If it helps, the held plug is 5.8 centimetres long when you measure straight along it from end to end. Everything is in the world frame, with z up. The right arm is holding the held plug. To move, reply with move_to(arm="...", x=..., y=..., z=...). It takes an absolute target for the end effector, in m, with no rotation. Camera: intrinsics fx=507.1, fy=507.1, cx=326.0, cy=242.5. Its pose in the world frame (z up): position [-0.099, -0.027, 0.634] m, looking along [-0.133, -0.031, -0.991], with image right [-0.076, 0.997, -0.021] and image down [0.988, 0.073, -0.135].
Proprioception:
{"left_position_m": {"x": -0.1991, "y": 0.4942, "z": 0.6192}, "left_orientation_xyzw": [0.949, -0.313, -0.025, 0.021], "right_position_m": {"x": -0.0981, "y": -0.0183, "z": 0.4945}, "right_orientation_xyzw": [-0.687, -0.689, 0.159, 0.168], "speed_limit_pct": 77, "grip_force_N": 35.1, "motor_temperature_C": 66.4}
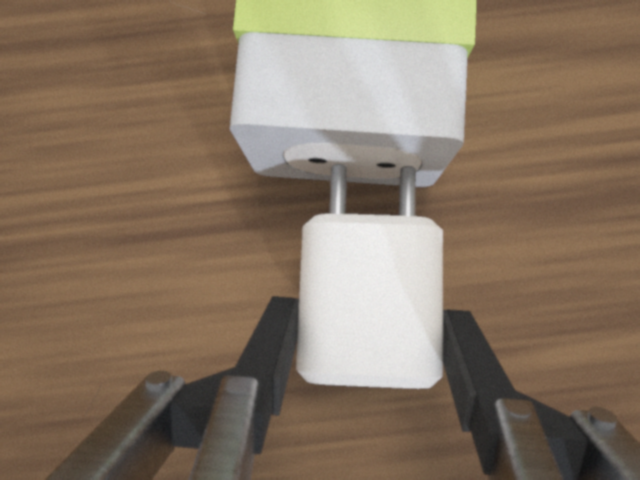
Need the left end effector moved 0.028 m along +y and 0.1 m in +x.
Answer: move_to(arm="left", x=-0.0991, y=0.5222, z=0.6192)

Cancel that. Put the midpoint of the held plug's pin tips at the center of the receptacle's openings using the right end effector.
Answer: move_to(arm="right", x=-0.0987, y=-0.0243, z=0.4949)
